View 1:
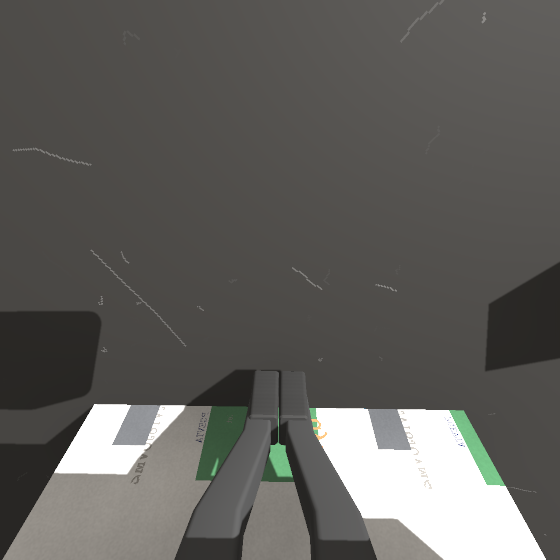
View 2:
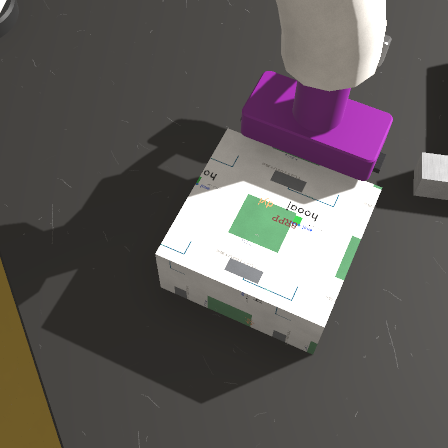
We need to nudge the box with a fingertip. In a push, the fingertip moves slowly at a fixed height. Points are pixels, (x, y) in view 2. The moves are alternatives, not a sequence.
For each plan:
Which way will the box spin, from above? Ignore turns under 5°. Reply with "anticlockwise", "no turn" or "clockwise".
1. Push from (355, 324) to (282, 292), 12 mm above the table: clockwise
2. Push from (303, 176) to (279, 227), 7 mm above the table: no turn
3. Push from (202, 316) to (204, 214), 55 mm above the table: clockwise
